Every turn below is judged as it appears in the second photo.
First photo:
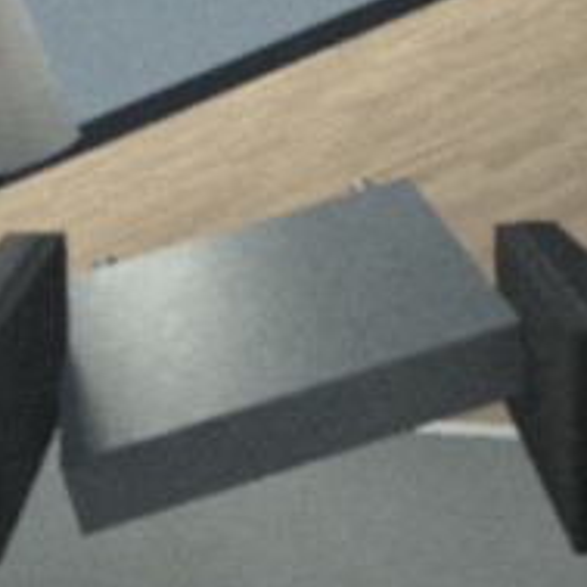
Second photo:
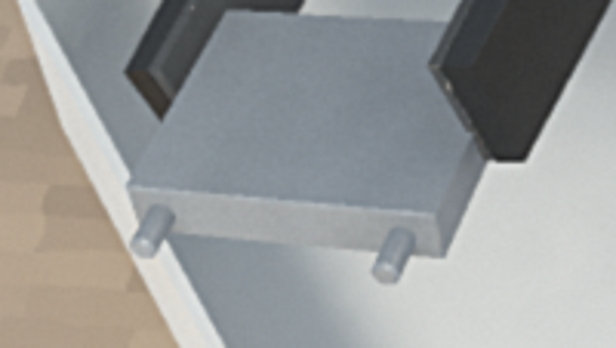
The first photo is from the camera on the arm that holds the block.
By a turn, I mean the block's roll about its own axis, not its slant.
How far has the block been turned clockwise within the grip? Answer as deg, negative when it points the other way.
13
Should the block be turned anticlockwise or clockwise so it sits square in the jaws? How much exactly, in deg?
Anticlockwise, 13°
